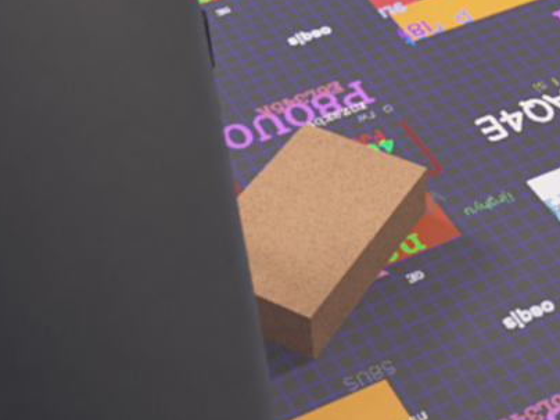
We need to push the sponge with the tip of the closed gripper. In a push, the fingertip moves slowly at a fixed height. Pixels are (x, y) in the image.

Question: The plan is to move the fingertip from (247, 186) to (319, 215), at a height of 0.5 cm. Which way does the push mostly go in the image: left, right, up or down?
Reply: right

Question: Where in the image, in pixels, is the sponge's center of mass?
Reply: (309, 235)

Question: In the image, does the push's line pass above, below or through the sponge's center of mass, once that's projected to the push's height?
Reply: Above it

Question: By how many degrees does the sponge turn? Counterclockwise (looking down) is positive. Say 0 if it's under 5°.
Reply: -13
